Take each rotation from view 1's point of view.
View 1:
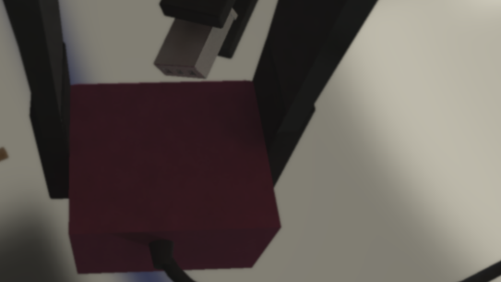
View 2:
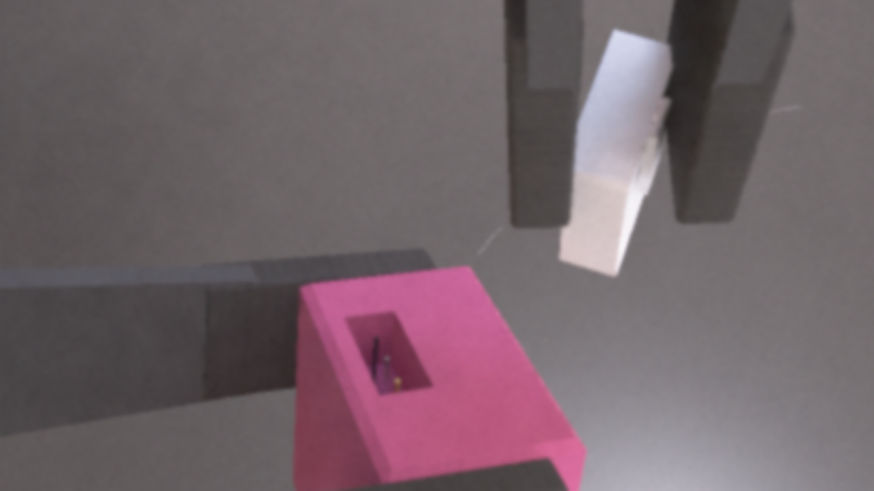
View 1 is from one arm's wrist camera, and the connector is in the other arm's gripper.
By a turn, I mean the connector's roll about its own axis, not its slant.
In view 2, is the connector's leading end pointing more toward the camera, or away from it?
Away

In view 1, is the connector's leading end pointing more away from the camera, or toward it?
Toward

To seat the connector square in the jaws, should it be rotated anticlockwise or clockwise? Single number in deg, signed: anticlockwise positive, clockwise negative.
-20.9
